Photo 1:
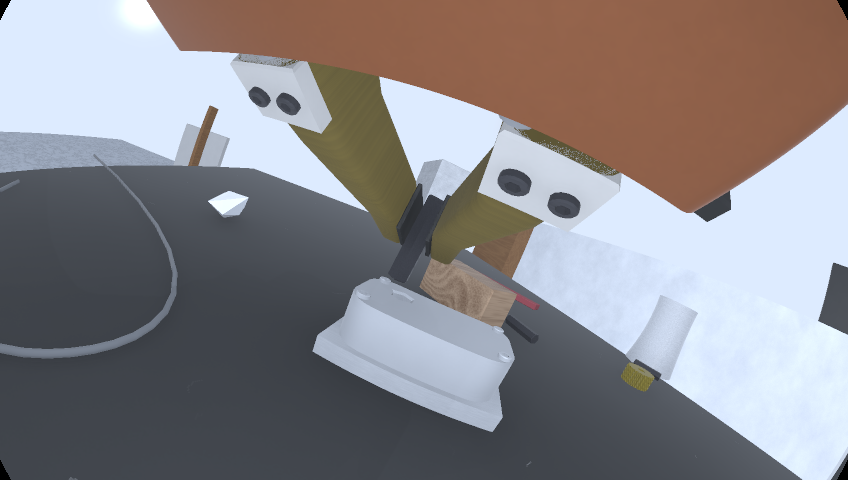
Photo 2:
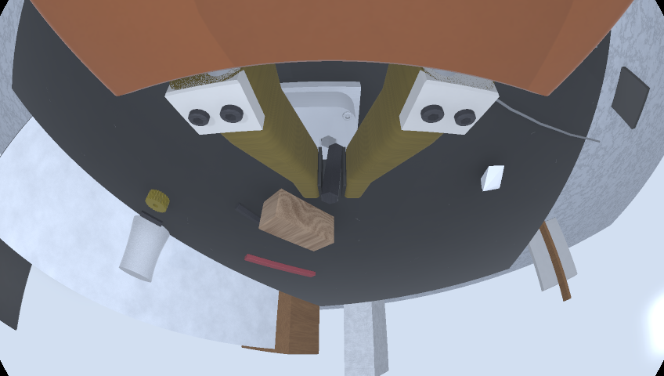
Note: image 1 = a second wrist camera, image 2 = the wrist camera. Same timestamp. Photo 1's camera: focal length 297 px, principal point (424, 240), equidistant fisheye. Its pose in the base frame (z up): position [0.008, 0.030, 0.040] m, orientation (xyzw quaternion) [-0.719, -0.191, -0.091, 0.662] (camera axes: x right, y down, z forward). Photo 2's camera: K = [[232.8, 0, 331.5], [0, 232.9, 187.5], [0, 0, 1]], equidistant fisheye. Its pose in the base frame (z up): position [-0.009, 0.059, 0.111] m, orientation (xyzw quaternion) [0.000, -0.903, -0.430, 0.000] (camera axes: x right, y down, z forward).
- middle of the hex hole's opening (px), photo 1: (401, 296)
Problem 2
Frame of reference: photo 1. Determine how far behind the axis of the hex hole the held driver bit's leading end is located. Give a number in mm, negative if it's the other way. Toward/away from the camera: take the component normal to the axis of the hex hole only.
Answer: -1.0
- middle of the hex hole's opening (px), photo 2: (328, 143)
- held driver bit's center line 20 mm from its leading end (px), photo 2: (332, 173)
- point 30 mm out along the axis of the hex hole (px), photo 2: (327, 179)
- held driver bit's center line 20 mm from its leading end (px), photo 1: (419, 236)
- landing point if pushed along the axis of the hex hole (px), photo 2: (335, 141)
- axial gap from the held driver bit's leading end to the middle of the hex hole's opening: 6.9 mm
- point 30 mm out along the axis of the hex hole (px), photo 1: (428, 231)
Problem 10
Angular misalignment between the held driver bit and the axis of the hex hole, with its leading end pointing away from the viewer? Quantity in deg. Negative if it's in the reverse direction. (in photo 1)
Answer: 1.1
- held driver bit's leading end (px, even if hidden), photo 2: (335, 148)
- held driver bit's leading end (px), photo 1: (397, 278)
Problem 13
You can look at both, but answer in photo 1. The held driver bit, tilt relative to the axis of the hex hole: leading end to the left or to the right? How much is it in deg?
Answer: left, 5.3°
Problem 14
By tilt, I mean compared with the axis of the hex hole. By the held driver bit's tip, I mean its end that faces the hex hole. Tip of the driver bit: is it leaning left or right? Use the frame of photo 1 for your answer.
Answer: Left.
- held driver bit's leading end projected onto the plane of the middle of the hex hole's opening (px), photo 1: (391, 292)
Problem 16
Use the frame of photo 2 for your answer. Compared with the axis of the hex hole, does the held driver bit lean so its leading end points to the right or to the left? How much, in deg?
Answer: right, 5.4°
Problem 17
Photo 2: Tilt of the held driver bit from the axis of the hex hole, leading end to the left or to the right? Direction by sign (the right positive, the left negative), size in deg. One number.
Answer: 5.4
